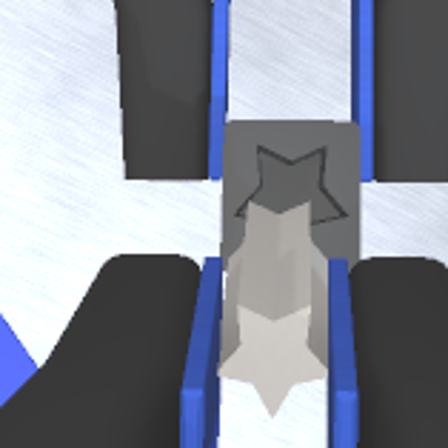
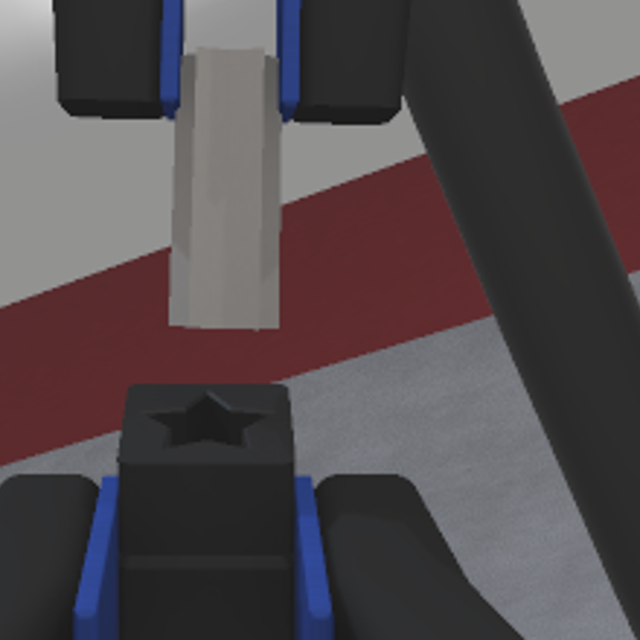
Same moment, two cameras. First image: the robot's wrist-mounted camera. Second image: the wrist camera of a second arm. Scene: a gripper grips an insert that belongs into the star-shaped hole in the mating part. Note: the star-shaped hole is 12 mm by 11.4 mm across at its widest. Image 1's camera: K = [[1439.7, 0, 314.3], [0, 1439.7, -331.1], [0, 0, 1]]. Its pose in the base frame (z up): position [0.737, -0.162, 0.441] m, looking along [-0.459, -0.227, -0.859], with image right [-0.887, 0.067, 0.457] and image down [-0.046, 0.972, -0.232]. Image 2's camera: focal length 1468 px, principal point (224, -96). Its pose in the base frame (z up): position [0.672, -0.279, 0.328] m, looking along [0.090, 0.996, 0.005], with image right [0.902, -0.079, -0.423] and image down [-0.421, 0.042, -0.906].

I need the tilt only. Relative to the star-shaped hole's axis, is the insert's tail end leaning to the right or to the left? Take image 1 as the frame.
Left
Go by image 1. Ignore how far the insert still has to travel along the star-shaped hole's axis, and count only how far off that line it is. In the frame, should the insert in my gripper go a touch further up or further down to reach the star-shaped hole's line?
up
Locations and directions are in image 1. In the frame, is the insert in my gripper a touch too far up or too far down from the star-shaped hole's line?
down
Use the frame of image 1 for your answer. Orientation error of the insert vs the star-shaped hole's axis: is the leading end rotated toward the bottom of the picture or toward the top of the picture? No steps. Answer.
Up
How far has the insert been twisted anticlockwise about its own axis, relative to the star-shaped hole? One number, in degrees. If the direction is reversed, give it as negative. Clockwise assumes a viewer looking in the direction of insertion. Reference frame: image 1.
0
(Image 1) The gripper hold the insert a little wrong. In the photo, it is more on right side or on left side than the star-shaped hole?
Left side
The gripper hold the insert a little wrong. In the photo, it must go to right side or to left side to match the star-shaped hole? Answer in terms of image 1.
Right side
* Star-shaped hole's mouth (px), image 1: (291, 195)
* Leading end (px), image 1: (278, 243)
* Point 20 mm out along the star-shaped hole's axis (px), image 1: (296, 191)
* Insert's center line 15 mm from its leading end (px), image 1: (275, 302)
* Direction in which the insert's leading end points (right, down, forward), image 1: [-0.01, 0.02, 1.00]
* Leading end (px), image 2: (223, 327)
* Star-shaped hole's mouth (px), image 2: (207, 421)
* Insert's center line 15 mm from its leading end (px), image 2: (227, 168)
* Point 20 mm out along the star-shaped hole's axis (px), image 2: (207, 210)
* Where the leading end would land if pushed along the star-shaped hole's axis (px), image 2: (223, 398)
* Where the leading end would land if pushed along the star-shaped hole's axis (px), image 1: (277, 243)
